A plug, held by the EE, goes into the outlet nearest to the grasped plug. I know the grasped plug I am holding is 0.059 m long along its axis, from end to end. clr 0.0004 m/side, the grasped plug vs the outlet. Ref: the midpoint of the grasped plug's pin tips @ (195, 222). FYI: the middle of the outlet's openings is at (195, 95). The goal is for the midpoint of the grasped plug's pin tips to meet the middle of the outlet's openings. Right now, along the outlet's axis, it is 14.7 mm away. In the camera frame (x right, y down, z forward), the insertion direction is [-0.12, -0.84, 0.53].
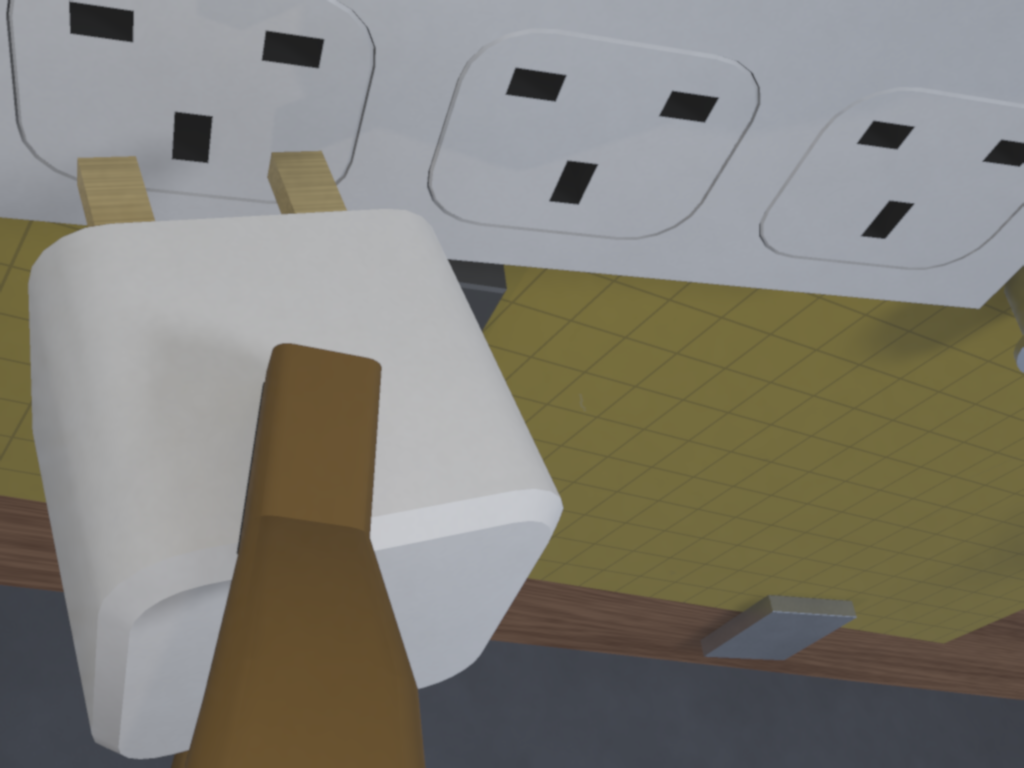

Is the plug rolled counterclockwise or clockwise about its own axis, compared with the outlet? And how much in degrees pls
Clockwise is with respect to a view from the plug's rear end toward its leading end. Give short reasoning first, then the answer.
Across its leading end, its midline runs from (75, 228) to (305, 216)
Matched to the outlet, that would run from (75, 232) to (306, 213)
So it's rolled about 2° clockwise
=> clockwise, 2 deg

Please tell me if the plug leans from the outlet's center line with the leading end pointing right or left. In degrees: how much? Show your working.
Leading end at (195, 222)
20 mm back along its center line: (235, 344)
If it were straight, that would be at (190, 354)
The difference has a component of 44.8 px right
At about 8.99 px/mm, that's 44.8 / 8.99 = 5.0 mm
Its rear end leans asin(5.0 / 20) = 14° that way, so its leading end points left
=> left, 14 deg

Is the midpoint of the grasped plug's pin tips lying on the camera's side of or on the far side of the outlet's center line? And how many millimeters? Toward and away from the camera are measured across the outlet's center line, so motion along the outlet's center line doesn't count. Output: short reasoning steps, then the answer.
Leading end at (195, 222), outlet at (195, 95)
Gap along the axis ≈ 14.7 mm
Pushed straight in, it lands at (199, 136)
Its miss has a component of 40.4 px away from the camera
Scale that way ≈ 5.69 px/mm
Offset = 40.4 / 5.69 = 7.1 mm
=> far side, 7.1 mm

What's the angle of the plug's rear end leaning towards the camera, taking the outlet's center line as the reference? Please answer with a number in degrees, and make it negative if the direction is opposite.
5

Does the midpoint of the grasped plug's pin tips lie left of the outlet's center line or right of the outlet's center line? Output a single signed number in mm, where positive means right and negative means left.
0.8
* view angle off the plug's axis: 46 deg
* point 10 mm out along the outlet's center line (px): (192, 153)
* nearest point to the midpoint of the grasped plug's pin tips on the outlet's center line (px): (190, 182)
